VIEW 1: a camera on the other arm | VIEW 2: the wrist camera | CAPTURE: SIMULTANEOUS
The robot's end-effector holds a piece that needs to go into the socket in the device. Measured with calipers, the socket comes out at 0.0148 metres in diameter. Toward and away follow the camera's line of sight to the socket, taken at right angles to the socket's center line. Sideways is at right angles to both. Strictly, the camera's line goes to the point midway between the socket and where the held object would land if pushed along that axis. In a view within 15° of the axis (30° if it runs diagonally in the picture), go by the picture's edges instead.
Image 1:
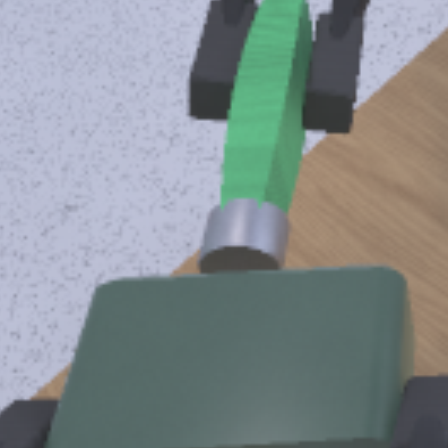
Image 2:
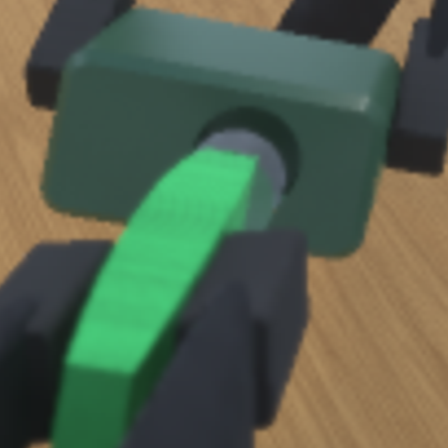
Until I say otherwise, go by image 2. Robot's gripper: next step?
It's lined up and straight, so guide it straight in.
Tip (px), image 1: (240, 269)
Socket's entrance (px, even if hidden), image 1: (232, 308)
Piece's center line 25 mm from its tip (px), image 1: (264, 145)
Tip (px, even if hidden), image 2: (235, 177)
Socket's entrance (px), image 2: (246, 160)
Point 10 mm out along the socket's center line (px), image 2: (230, 186)
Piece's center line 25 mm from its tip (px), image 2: (190, 254)
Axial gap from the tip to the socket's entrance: 6.8 mm
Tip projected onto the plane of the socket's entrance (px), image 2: (246, 160)
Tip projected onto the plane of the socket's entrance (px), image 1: (232, 308)
